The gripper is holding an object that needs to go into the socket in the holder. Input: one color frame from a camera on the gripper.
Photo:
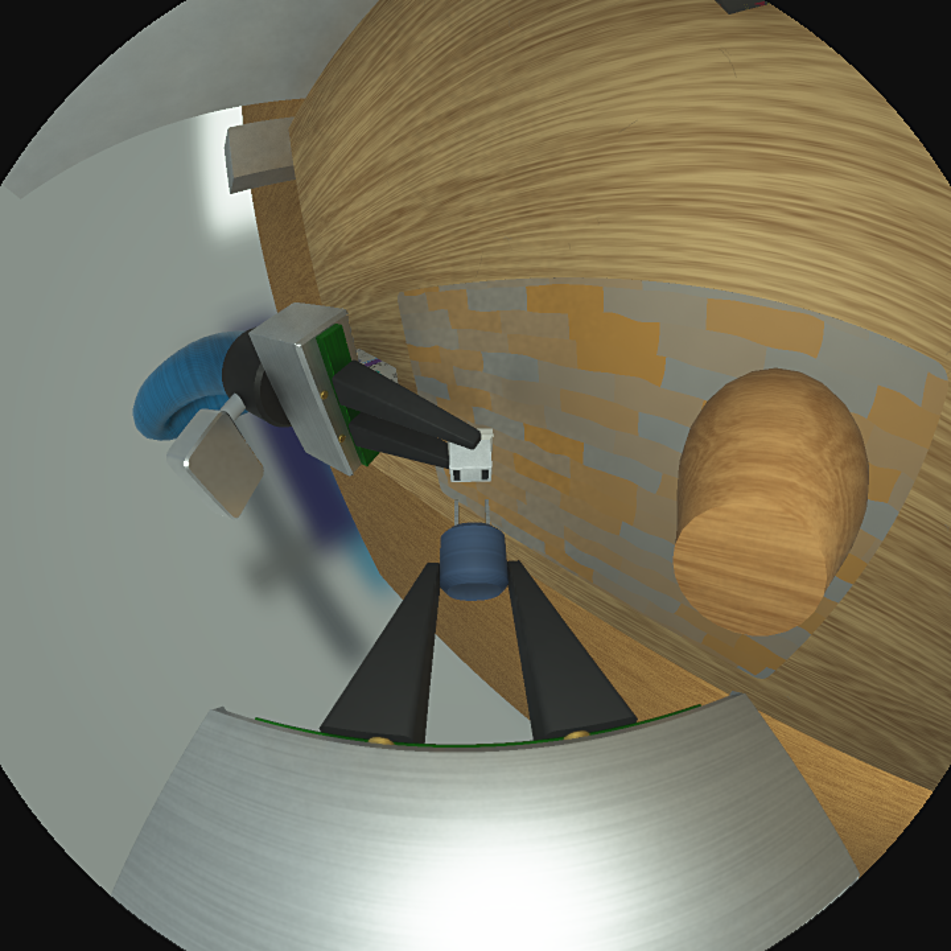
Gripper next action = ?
It's lined up and straight, so guide it straight in.
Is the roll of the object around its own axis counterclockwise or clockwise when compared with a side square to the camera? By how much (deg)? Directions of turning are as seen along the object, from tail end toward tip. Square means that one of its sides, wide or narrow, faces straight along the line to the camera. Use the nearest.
0°
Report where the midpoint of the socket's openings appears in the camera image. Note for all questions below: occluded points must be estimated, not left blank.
(470, 475)
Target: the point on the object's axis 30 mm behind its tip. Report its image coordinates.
(473, 569)
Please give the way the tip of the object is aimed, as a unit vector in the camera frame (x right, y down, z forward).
[-0.03, -0.80, 0.60]
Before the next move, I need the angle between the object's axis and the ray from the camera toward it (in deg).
58°
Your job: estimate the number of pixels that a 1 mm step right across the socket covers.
2.2
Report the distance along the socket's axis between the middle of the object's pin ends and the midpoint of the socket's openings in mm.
14.9 mm
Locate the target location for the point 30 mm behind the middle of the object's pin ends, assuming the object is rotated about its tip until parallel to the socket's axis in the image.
(473, 569)
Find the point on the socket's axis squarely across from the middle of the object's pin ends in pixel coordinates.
(471, 503)
